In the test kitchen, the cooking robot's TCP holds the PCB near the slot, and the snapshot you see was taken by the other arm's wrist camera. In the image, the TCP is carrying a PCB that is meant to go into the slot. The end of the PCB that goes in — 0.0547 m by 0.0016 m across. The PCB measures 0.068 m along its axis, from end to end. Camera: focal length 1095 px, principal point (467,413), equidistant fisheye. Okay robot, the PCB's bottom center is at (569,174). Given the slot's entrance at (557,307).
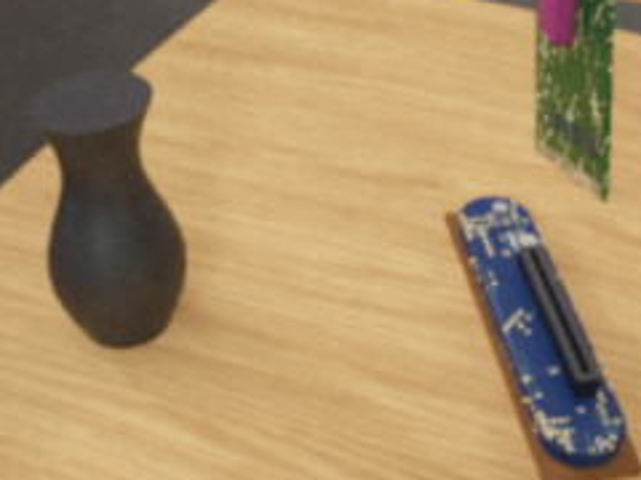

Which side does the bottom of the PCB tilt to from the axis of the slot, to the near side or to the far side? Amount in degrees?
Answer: near side, 18°
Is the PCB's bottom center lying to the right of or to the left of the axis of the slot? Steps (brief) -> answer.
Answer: Bottom at (569,174), slot at (557,307)
Gap along the axis ≈ 46.5 mm
Pushed straight in, it lands at (548,305)
Its miss has a component of 9.0 px left
Scale that way ≈ 3.43 px/mm
Offset = 9.0 / 3.43 = 2.6 mm
=> left
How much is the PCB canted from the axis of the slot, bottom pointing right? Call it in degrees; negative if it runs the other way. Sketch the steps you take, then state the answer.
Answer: Bottom at (569,174)
30 mm back along its center line: (570,62)
If it were straight, that would be at (583,76)
The difference has a component of 14.9 px left
At about 3.96 px/mm, that's 14.9 / 3.96 = 3.8 mm
Its top leans asin(3.8 / 30) = 7° that way, so its bottom points right
=> +7
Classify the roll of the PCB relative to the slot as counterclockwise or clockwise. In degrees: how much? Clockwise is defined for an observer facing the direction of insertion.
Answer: 0°
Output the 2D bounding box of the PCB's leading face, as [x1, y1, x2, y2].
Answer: [535, 151, 608, 201]
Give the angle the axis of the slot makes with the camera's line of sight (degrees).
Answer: 50°
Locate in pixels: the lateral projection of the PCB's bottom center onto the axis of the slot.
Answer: (578,176)
